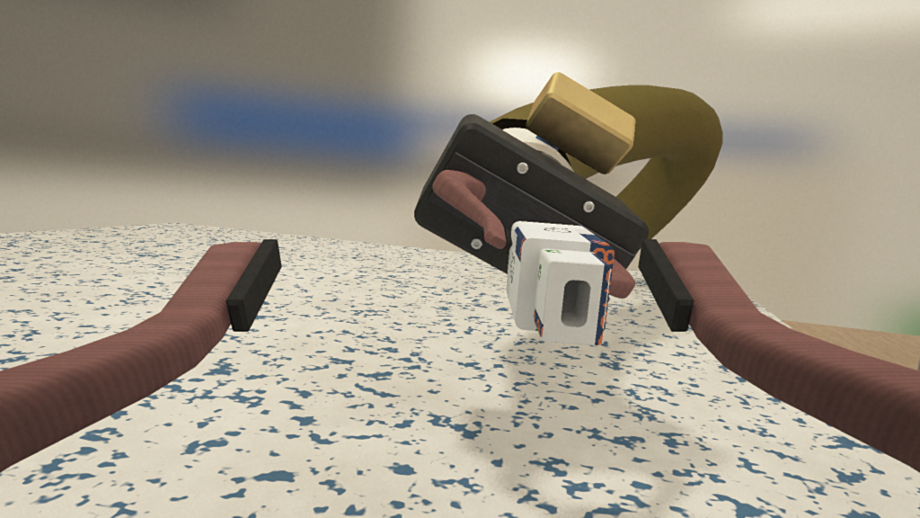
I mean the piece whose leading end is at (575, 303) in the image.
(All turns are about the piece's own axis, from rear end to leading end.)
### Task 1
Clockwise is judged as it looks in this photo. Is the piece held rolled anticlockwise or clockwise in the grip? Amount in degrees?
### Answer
Anticlockwise, 25.3°
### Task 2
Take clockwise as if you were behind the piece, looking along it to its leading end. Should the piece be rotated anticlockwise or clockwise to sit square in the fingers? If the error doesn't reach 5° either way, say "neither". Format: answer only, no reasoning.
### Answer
Anticlockwise
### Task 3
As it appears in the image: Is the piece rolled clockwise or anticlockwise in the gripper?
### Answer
Anticlockwise
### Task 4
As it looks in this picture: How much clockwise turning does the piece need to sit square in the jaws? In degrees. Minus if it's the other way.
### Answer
25.3
